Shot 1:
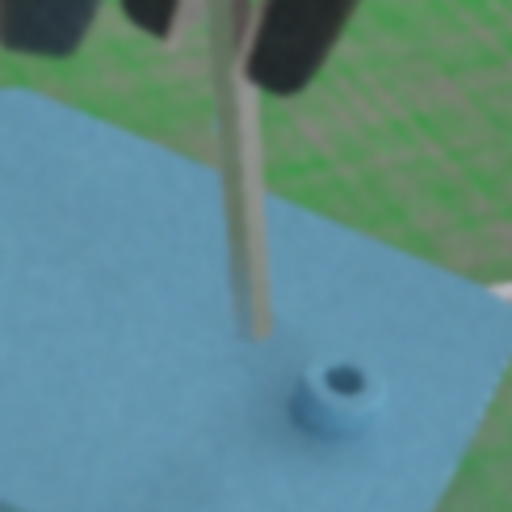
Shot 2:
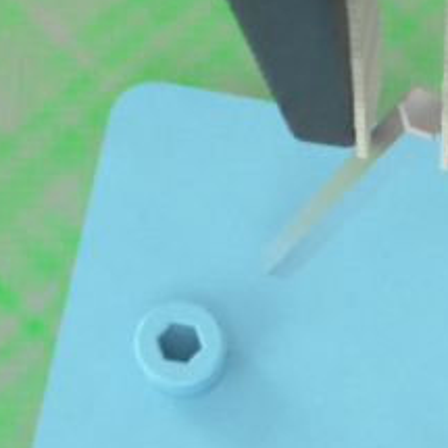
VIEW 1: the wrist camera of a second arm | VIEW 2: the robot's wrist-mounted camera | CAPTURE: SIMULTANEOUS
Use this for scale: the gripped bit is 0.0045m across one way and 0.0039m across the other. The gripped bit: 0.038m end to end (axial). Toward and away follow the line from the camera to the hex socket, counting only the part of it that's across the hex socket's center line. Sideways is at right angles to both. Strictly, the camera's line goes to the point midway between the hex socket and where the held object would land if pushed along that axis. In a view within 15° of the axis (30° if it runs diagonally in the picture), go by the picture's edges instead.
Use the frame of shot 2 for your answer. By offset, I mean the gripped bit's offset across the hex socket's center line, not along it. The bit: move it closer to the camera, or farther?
Closer
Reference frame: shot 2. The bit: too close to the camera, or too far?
Too far
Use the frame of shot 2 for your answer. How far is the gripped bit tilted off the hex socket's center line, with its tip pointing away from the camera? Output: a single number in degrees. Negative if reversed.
8
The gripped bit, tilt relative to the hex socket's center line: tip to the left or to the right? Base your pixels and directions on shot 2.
Left
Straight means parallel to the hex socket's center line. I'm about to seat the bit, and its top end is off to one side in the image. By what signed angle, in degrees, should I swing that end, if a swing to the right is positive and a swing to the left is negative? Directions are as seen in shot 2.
-17°
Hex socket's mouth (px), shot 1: x=344, y=378
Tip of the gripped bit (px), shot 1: x=253, y=333
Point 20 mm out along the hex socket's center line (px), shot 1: x=398, y=235
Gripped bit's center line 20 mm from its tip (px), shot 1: x=240, y=158
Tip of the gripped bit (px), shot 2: x=279, y=260
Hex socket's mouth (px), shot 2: x=179, y=341
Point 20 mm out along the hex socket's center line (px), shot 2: x=162, y=262
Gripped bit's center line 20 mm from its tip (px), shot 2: x=347, y=191
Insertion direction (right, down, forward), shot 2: [-0.07, 0.22, 0.97]
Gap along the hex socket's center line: 7.5 mm
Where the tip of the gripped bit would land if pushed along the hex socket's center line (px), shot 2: x=280, y=289
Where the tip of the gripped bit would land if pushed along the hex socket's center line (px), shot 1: x=237, y=384
